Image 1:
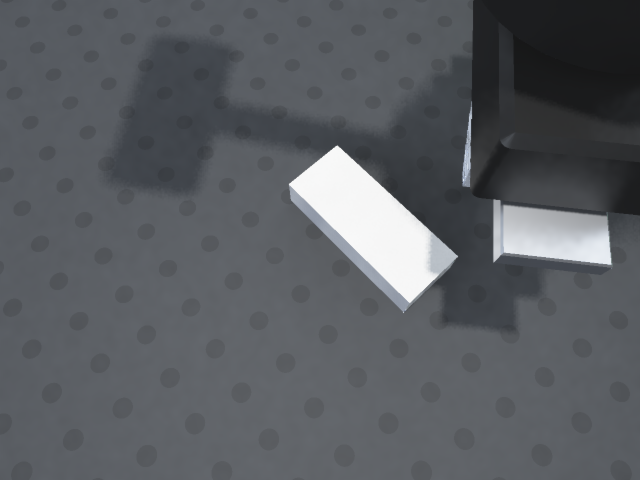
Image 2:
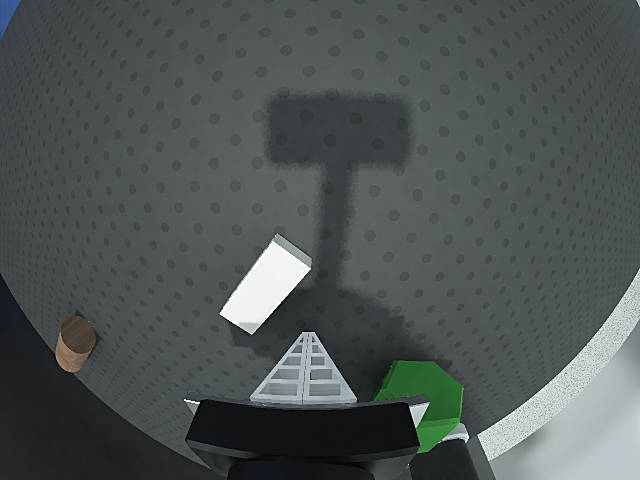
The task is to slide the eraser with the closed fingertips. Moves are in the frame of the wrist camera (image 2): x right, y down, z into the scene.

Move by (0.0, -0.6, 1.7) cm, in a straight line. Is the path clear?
No.
